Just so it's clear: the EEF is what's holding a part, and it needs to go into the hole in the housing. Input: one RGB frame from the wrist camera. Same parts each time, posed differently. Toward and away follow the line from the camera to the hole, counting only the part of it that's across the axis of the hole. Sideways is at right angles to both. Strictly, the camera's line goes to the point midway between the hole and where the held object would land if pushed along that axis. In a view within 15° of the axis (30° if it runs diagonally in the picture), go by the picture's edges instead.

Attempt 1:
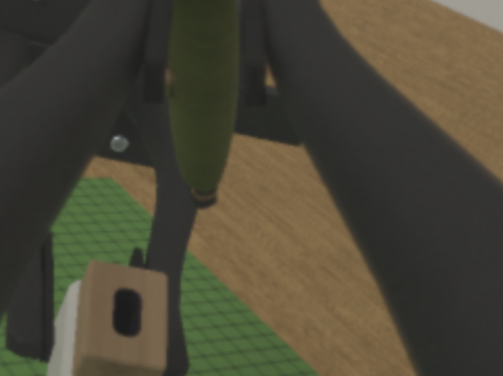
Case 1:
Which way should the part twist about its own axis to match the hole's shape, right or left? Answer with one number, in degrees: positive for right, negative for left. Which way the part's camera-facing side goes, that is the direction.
-16
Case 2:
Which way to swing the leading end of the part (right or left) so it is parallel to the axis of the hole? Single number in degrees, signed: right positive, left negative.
-13
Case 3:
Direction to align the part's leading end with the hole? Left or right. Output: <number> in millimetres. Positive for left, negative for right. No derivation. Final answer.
1.9
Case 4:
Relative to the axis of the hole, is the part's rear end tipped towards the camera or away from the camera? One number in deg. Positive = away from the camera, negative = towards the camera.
-13

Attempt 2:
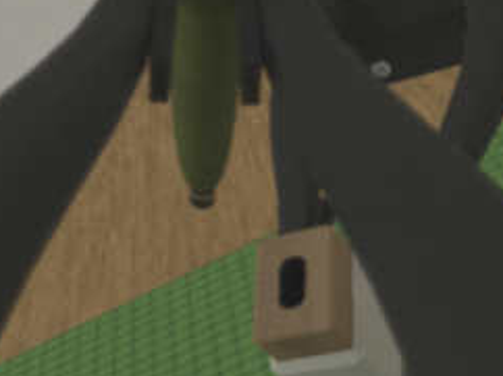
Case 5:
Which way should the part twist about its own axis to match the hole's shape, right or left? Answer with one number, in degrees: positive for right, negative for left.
-3
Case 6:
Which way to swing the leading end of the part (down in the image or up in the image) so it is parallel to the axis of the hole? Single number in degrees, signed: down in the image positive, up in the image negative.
-23
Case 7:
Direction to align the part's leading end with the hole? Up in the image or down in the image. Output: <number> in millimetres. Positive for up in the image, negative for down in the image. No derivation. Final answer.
-0.3
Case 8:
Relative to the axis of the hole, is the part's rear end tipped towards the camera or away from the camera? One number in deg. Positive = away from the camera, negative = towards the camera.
-23

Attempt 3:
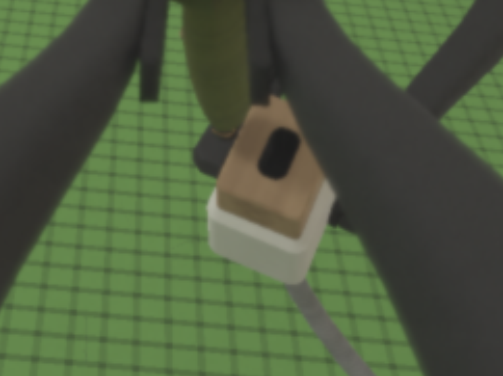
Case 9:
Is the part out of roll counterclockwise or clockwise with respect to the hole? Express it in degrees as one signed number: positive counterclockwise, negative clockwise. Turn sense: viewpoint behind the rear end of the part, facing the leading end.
0
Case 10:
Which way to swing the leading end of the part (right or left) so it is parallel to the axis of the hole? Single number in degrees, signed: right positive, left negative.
-2
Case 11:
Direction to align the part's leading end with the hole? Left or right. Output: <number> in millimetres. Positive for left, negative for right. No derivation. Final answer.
-7.6
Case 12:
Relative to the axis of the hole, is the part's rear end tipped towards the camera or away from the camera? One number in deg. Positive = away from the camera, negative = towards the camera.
-7

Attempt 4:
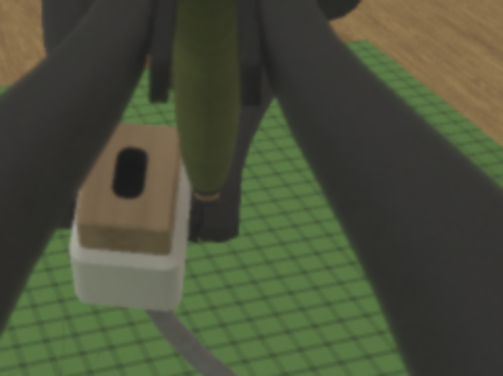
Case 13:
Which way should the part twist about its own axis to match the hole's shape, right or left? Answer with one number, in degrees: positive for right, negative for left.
-3
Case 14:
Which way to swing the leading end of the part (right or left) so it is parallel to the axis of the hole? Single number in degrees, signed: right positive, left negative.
-1
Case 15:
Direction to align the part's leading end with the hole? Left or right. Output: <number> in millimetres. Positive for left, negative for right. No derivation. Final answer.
11.5
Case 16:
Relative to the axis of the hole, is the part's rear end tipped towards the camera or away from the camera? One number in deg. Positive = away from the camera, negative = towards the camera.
0

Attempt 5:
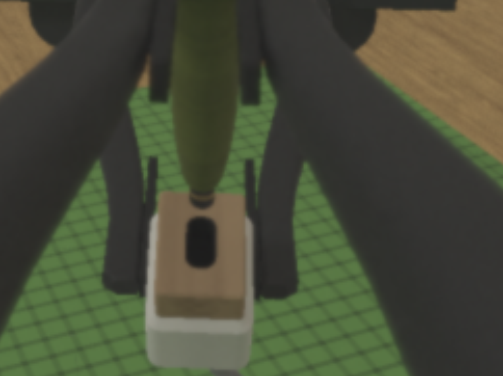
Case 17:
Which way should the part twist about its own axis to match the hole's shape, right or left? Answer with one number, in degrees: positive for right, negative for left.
0
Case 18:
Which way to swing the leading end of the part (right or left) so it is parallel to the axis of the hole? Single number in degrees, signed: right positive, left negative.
0
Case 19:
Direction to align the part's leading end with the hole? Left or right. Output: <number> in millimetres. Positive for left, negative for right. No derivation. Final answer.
0.0
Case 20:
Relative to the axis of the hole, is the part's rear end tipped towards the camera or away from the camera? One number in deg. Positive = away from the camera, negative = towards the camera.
0

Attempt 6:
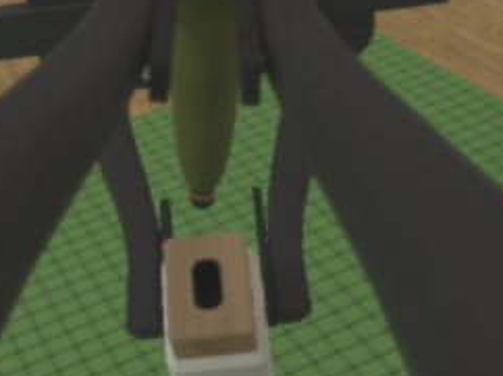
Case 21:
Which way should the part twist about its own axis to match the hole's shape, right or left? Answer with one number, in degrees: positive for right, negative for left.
5
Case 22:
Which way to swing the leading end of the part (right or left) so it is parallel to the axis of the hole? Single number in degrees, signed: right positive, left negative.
7
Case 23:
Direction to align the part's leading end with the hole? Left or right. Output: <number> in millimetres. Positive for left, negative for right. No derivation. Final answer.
2.6

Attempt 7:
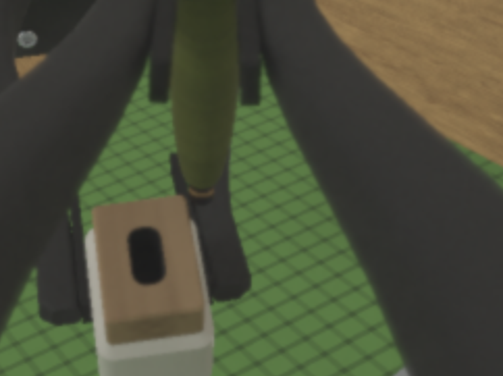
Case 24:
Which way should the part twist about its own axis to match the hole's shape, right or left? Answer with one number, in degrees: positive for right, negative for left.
11
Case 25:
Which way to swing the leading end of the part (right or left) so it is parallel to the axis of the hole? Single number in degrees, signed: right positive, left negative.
0
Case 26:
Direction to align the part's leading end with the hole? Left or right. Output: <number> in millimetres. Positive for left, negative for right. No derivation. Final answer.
8.1
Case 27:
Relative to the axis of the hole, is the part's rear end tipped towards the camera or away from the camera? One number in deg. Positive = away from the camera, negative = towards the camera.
0
